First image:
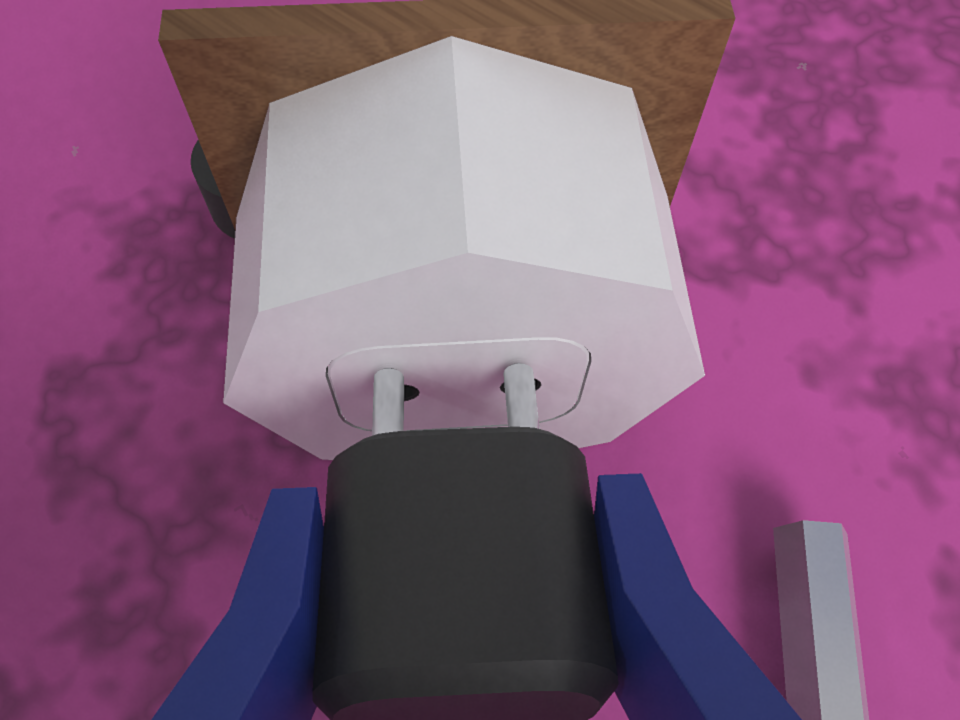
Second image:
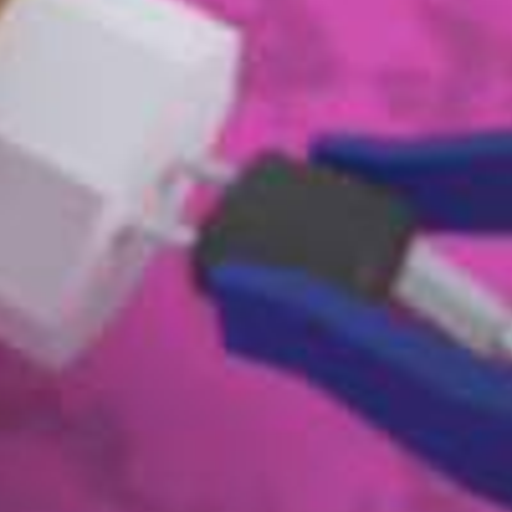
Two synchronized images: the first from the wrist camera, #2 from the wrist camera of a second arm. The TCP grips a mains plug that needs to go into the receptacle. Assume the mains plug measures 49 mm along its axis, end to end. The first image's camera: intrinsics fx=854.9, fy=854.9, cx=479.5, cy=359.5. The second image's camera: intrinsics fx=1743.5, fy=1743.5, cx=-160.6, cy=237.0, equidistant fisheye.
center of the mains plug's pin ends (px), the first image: [453, 372]
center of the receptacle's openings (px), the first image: [459, 389]
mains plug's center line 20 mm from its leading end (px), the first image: [458, 492]
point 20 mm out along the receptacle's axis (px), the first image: [467, 514]
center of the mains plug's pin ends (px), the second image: [153, 186]
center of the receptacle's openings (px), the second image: [144, 208]
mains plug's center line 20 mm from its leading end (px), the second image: [247, 224]
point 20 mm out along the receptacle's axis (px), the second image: [234, 258]
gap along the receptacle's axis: 0.7 mm
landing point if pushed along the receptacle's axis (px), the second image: [150, 185]
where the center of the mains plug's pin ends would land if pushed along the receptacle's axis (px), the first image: [453, 368]
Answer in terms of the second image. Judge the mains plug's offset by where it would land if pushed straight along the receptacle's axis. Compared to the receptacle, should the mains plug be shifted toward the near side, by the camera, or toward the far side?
Toward the far side, 6.2 mm.
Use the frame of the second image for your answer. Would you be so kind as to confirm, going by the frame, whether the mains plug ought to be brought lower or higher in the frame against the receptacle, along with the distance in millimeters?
Lower, 4.4 mm
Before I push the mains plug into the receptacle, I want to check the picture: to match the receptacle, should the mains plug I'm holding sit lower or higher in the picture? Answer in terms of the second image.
lower
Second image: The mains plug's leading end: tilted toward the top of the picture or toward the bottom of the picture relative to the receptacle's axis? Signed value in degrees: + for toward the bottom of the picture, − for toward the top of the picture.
7
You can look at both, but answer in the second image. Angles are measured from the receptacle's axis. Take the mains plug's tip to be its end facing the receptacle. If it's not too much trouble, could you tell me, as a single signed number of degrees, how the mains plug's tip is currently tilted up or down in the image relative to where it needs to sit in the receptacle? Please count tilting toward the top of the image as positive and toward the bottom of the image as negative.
-7°
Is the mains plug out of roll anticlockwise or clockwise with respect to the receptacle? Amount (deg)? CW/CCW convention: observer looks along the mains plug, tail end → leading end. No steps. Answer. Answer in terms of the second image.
0°
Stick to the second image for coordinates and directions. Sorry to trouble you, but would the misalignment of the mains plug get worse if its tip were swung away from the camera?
Yes
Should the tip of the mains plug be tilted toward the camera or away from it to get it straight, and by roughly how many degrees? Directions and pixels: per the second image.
Toward the camera, 9°
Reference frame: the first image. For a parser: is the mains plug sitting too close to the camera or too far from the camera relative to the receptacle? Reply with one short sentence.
It is too close to the camera.
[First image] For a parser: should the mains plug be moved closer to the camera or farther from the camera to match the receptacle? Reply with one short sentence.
It should be moved farther from the camera.
